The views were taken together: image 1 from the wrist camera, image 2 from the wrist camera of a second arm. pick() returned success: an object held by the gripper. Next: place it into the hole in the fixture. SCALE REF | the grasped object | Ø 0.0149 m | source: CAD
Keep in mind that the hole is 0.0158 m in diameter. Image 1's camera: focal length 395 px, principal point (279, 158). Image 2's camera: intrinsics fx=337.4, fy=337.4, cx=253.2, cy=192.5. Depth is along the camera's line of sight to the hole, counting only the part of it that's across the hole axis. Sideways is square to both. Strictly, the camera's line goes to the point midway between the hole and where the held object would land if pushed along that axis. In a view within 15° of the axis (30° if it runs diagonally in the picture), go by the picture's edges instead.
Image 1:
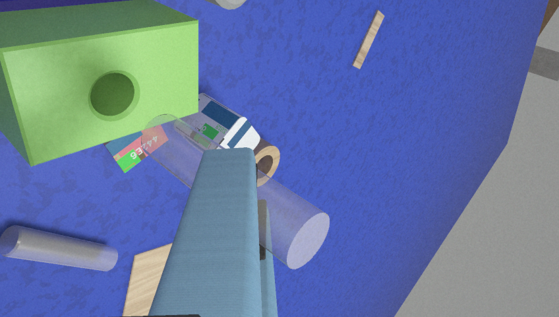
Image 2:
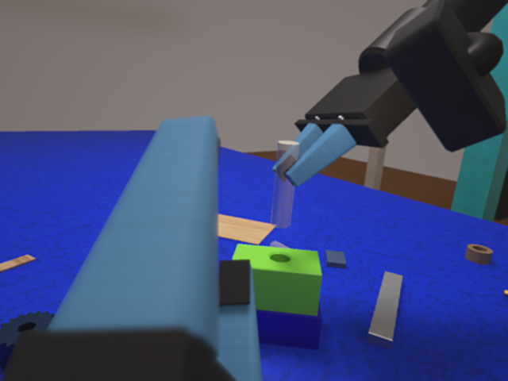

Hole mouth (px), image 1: (115, 96)
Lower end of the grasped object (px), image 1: (160, 134)
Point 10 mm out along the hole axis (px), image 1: (130, 107)
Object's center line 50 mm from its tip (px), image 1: (271, 213)
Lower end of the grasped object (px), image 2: (280, 224)
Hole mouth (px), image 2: (280, 256)
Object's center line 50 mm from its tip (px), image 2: (286, 160)
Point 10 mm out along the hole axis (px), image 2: (281, 244)
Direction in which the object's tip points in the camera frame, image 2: [-0.07, 0.95, 0.31]
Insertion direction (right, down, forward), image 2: [-0.05, 0.96, 0.27]
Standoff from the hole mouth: 24.5 mm
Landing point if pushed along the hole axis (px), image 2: (277, 254)
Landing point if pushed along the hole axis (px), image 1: (121, 105)

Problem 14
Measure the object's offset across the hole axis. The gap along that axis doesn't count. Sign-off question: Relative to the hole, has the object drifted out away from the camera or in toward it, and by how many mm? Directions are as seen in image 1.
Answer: Out away from the camera, 4.1 mm

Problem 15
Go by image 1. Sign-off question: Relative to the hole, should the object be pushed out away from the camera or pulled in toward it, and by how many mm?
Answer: In toward the camera, 4.1 mm

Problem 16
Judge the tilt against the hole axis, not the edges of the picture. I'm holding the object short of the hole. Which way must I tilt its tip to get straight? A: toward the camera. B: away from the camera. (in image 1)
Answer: A

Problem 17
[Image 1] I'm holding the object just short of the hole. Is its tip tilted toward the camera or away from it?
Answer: Away from the camera.

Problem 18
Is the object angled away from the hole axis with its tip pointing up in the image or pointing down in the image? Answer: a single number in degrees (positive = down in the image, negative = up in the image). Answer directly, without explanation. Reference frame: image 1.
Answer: +0.9

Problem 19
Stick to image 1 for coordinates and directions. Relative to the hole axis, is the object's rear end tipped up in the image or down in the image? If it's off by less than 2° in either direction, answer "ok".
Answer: ok
